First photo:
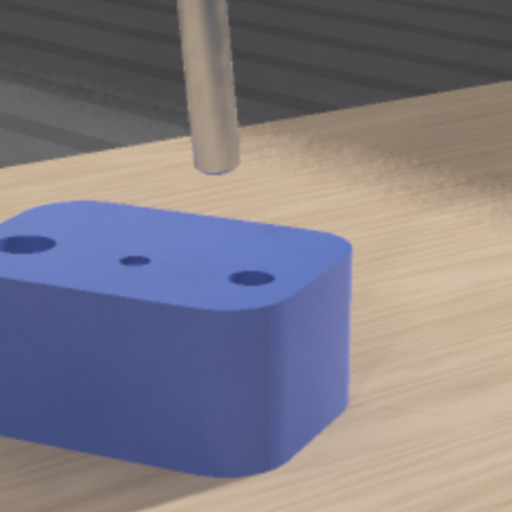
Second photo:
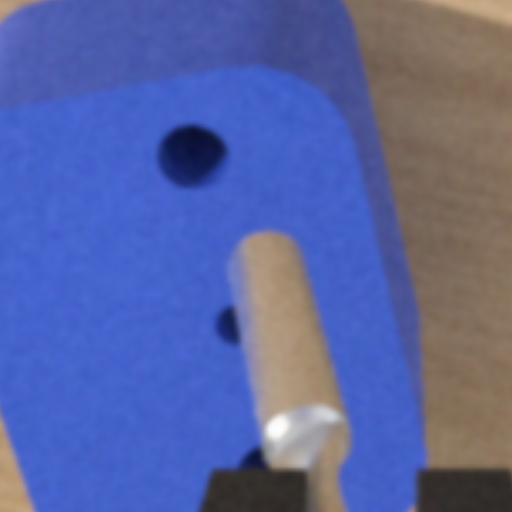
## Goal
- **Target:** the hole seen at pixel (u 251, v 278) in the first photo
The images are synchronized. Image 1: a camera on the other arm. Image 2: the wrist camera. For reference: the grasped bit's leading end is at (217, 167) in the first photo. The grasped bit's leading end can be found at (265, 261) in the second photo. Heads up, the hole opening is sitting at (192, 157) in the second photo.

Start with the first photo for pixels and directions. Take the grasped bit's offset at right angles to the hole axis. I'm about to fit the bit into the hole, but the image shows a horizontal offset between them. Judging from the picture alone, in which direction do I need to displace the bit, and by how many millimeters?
Right, 5.5 mm.
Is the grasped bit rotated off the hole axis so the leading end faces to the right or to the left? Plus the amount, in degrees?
5 deg right
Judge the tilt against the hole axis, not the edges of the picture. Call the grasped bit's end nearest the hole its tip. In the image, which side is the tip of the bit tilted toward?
Right
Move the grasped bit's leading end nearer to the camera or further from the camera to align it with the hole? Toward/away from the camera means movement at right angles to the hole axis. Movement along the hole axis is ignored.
further
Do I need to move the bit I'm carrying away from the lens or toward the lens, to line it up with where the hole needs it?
I need to move it away from the lens.
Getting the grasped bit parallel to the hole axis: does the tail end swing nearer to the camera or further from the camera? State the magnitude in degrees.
8 deg further
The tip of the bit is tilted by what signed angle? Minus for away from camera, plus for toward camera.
-8°
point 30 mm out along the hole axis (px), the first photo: (251, 104)
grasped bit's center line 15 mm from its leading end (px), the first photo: (209, 79)
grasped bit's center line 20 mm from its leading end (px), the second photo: (291, 374)
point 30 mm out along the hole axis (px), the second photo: (166, 308)
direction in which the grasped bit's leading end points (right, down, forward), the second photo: [-0.17, -0.41, 0.90]
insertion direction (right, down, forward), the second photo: [0.00, -0.43, 0.90]
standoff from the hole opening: 21.3 mm
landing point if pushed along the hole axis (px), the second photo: (274, 158)
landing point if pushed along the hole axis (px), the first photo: (218, 291)
